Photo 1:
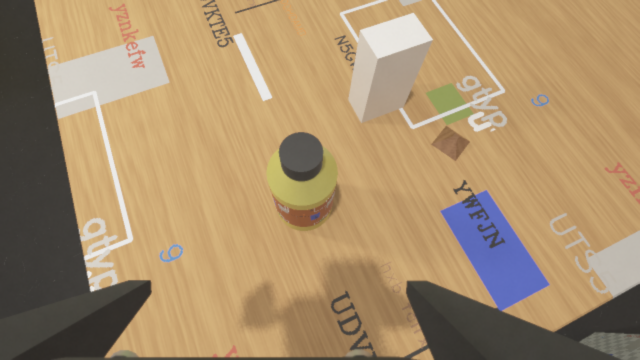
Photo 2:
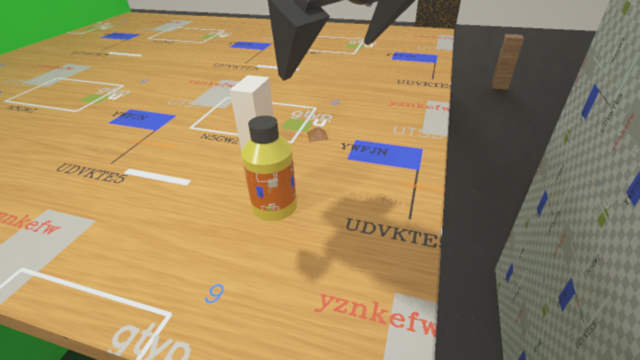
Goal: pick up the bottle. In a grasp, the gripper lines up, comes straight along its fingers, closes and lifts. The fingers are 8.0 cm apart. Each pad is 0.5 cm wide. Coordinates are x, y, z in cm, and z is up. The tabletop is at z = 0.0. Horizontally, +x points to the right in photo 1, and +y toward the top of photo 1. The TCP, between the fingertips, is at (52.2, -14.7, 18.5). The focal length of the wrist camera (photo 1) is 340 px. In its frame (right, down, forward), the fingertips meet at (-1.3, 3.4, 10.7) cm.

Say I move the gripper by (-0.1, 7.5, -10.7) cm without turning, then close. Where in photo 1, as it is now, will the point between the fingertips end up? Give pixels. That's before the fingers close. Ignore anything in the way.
(296, 185)

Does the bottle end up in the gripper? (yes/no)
no
